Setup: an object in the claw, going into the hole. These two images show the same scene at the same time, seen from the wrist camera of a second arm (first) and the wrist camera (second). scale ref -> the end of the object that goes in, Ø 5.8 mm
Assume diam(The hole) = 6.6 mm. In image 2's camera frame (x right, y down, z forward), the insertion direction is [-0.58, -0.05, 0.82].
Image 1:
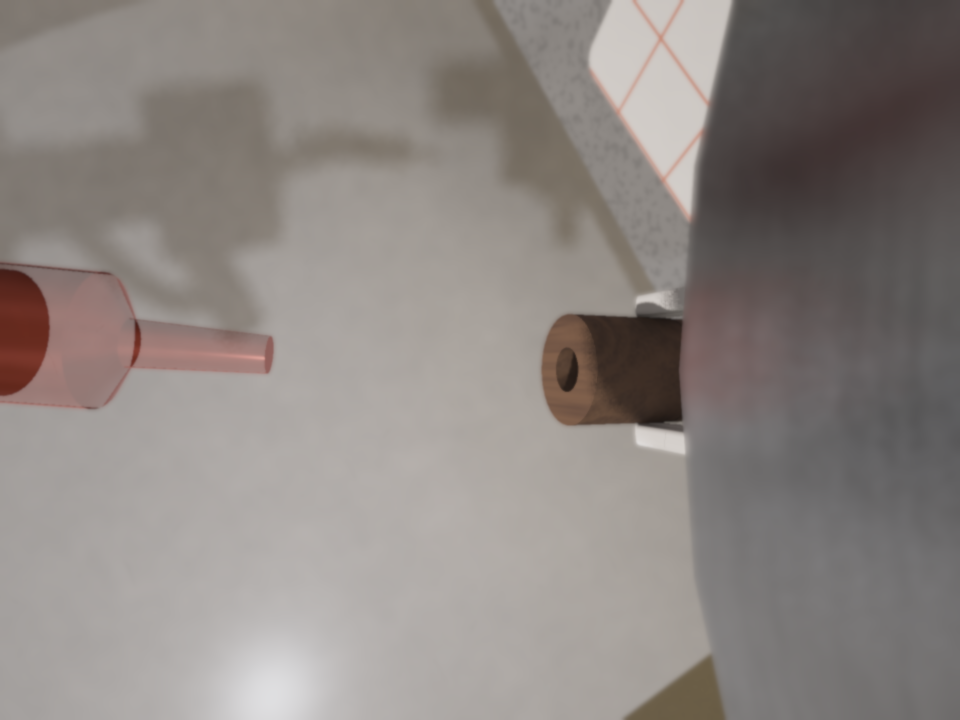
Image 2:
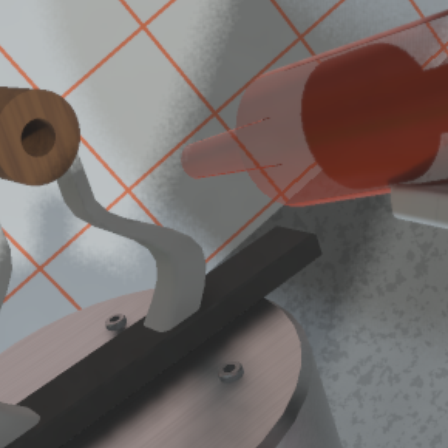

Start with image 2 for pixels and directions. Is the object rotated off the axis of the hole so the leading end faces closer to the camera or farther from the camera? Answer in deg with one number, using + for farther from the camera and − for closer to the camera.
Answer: 4
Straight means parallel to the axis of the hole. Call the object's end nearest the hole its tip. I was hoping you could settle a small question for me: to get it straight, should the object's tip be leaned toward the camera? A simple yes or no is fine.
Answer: Yes
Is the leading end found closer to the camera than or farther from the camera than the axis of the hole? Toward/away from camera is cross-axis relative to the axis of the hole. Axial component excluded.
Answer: farther
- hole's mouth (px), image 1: (566, 369)
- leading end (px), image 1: (269, 354)
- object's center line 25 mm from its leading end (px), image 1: (44, 335)
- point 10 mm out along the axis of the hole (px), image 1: (504, 369)
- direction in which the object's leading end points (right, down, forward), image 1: [0.99, 0.09, 0.13]
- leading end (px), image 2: (195, 161)
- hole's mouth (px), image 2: (38, 137)
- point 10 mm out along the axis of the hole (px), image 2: (67, 142)
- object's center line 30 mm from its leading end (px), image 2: (361, 119)
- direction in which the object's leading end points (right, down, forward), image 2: [-0.55, 0.19, 0.81]
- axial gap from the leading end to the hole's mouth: 41 mm
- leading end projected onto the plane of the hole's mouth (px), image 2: (47, 137)
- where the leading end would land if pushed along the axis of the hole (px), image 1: (568, 358)
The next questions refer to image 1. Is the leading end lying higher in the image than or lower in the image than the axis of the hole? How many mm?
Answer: higher, 2 mm
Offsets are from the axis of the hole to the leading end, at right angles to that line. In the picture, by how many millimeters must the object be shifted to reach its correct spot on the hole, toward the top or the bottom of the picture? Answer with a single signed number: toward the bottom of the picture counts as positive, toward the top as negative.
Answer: +2 mm
